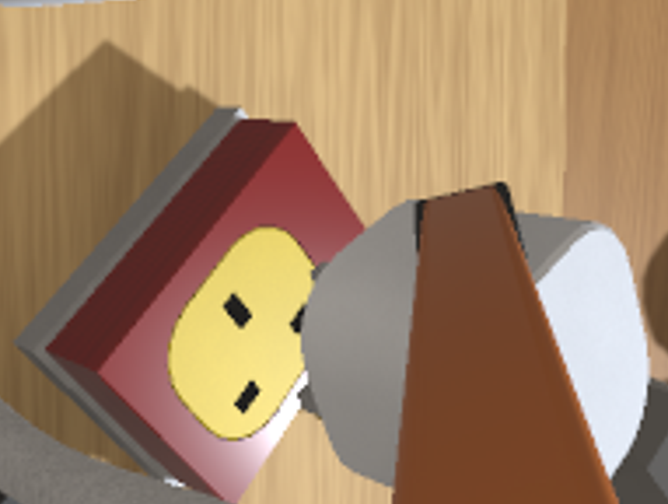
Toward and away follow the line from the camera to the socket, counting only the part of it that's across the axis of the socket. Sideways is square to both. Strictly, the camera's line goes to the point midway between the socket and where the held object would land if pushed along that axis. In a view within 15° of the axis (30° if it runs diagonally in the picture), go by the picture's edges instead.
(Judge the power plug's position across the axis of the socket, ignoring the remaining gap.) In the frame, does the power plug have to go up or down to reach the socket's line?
It has to go down in the frame.
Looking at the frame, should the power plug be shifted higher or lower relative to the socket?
Lower
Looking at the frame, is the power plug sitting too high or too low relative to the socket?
Too high
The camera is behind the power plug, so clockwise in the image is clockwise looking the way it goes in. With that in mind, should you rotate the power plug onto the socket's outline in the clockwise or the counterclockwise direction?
Rotate it in the counterclockwise direction.
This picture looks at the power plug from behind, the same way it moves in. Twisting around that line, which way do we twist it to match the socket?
Counterclockwise.
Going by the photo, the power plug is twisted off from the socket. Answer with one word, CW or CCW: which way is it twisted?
CW
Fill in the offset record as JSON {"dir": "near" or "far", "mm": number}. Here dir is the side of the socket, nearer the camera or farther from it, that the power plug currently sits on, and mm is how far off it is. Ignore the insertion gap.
{"dir": "near", "mm": 11.8}
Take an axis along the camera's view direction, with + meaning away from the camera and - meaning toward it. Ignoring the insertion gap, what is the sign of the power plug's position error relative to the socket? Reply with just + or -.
-
